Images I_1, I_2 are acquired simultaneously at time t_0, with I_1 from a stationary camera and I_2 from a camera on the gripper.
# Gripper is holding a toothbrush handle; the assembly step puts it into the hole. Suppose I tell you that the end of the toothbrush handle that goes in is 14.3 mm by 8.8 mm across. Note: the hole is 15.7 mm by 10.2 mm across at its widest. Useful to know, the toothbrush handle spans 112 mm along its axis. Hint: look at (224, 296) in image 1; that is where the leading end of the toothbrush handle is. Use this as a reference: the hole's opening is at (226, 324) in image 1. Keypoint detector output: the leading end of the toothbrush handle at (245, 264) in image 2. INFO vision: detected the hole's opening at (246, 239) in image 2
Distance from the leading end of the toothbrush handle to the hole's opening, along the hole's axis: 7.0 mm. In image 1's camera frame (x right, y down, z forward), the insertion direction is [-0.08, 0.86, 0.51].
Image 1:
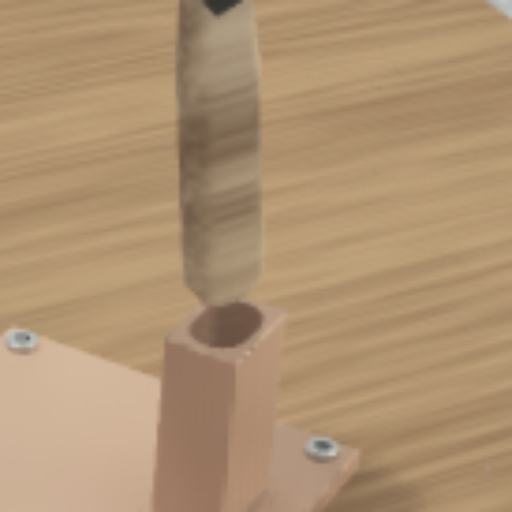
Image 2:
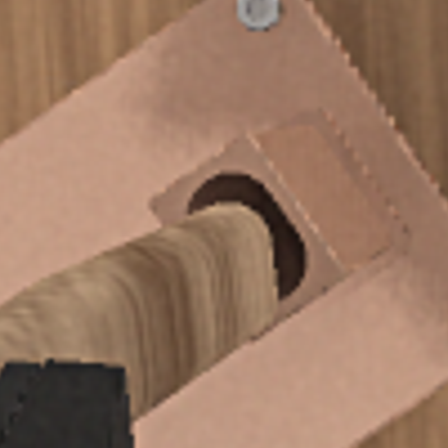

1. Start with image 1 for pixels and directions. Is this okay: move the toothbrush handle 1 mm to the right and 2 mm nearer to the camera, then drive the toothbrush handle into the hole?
No. That move goes the wrong way. Swing the toothbrush handle's back end 6° to the right and 2° nearer to the camera, pivoting on its leading end. Roll it 30° anticlockwise, as seen from its back end. Move the toothbrush handle 1 mm to the right and 2 mm further from the camera. Then slide it straight in.
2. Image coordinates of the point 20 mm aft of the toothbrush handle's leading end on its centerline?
(220, 189)
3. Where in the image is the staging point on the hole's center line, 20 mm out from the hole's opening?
(236, 222)
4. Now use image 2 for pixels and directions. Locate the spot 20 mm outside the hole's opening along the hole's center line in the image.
(198, 259)
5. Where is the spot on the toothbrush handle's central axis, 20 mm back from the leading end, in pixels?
(176, 303)
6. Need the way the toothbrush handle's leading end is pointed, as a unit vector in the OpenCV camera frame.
[0.12, -0.13, 0.98]
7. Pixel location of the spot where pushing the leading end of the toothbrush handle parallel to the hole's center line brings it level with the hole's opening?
(260, 256)
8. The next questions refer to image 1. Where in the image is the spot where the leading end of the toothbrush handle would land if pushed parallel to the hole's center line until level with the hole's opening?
(220, 331)
